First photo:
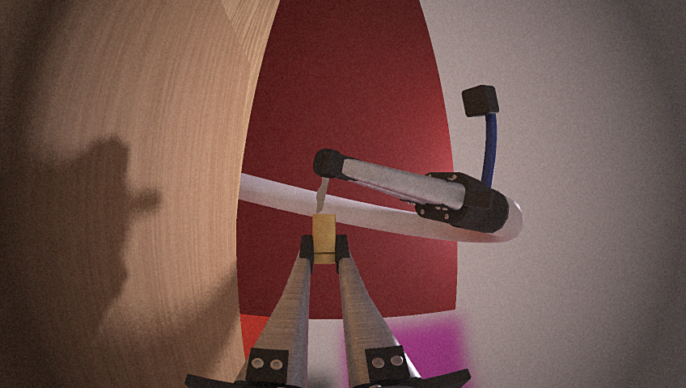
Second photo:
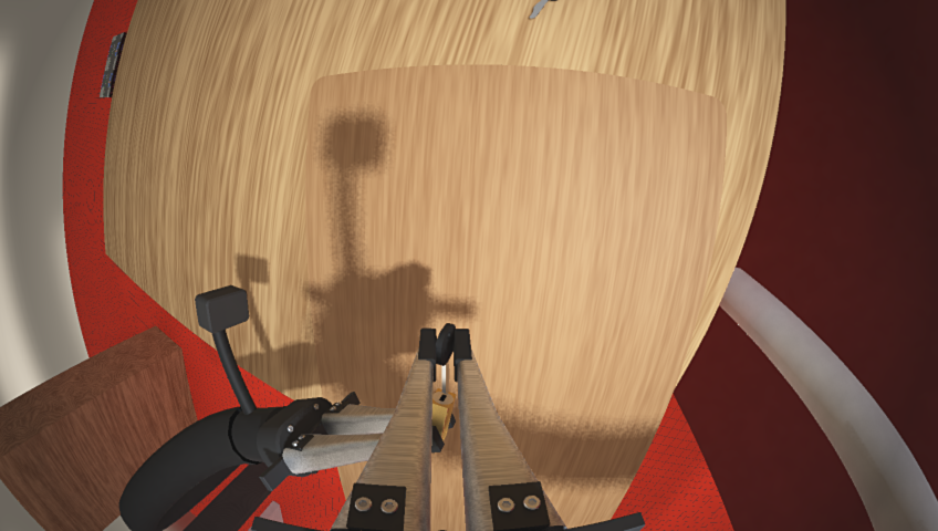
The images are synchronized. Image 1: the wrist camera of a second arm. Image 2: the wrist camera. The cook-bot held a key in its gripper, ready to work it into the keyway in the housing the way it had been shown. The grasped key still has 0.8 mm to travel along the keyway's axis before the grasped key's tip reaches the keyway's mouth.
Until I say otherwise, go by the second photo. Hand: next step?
Tilt the key's back end 9° to the right and 11° further from the camera, pivoting on its tip. Roll it 3° anticlockwise, as seen from its back end. Move the key 1.1 mm to the left and 5.0 mm nearer to the camera. Then slide it straight in.

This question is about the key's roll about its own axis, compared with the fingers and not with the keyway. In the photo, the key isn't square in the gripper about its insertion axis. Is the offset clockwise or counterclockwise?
Clockwise
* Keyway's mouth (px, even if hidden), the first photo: (324, 213)
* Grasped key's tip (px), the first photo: (317, 212)
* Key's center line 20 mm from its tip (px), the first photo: (323, 186)
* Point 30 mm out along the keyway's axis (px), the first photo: (324, 173)
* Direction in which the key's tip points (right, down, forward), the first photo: [-0.22, 0.98, -0.02]
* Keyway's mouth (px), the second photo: (442, 397)
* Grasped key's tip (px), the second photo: (446, 392)
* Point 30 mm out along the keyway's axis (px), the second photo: (452, 354)
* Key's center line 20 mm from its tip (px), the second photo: (445, 368)
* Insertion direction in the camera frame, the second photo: [-0.20, 0.95, 0.24]
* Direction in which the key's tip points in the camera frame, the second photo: [-0.03, 0.91, 0.41]
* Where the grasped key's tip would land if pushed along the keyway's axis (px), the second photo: (445, 393)
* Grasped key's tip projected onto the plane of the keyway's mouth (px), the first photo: (317, 214)

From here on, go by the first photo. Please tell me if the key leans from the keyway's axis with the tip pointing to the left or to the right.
Left

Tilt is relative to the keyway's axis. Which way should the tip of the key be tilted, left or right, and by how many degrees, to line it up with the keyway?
Right, 13 degrees
